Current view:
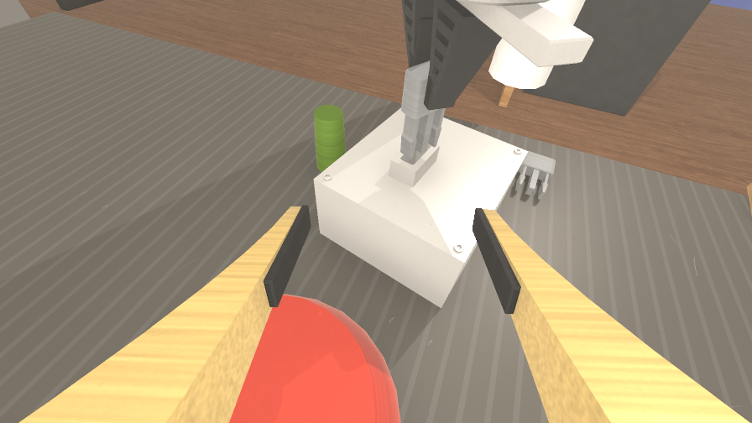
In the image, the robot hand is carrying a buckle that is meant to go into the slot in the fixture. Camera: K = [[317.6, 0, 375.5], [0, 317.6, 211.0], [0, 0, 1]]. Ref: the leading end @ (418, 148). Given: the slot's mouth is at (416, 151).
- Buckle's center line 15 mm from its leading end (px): (423, 125)
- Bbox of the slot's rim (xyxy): [399, 139, 432, 165]
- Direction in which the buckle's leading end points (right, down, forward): [-0.04, 0.63, 0.77]
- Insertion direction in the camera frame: [-0.06, 0.65, 0.75]
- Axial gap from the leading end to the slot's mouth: 7.0 mm
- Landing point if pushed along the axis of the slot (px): (416, 158)
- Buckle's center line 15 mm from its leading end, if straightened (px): (423, 124)
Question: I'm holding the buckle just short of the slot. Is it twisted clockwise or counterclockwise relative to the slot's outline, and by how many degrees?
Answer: Clockwise, 18 degrees.
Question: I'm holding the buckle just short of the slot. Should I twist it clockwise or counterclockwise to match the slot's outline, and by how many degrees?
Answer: Counterclockwise, 18 degrees.
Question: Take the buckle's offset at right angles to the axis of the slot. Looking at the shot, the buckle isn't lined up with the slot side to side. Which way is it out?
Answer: Right
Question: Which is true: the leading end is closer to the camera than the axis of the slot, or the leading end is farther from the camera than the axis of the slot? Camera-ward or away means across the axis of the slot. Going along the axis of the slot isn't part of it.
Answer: Closer
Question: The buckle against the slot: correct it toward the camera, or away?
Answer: away
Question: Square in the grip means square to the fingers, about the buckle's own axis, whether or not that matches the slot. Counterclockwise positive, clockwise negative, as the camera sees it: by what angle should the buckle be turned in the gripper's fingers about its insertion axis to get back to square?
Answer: -22°
